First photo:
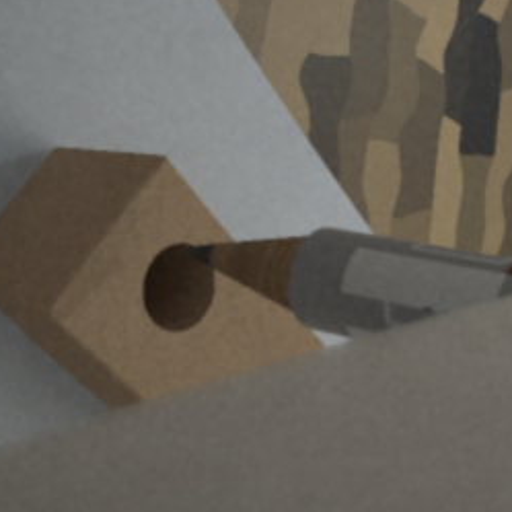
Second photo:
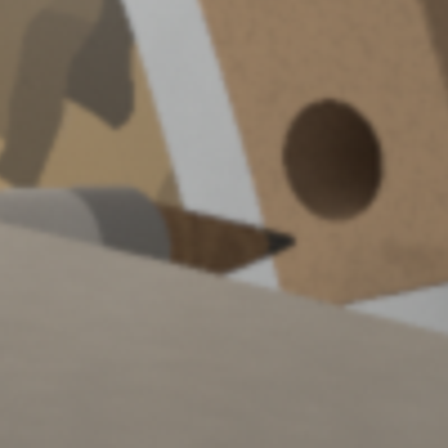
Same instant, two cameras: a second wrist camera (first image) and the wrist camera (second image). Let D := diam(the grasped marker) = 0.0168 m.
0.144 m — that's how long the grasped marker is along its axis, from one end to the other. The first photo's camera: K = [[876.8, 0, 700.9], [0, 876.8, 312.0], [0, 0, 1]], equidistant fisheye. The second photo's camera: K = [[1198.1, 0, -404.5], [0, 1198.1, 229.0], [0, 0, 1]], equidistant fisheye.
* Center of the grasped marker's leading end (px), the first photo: (190, 250)
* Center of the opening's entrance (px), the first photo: (179, 287)
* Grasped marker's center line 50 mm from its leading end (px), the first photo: (407, 295)
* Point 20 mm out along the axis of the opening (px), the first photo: (235, 304)
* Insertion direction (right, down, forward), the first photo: [-0.90, -0.17, 0.40]
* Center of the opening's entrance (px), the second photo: (331, 160)
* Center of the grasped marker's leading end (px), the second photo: (291, 241)
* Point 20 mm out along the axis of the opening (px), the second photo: (258, 180)
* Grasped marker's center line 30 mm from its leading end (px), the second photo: (140, 253)
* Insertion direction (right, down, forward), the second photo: [0.90, -0.17, 0.40]
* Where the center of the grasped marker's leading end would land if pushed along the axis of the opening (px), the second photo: (329, 228)
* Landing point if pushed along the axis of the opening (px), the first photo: (162, 243)

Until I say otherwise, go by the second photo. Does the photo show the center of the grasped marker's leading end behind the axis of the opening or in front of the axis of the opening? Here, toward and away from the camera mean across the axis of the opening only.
Behind

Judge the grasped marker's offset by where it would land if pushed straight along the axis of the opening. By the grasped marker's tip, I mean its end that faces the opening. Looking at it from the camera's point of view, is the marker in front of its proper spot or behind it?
behind

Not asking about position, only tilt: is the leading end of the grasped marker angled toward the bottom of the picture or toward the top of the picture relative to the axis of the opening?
Down

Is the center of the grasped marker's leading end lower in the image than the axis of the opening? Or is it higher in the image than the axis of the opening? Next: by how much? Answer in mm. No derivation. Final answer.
Lower, 9.1 mm

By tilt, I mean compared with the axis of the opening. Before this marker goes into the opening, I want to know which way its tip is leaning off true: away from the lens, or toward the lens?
Toward the lens

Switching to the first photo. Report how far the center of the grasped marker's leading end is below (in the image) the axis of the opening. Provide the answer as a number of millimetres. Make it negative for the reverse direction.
-7.3

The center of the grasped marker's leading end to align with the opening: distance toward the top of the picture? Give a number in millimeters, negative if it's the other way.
-7.3
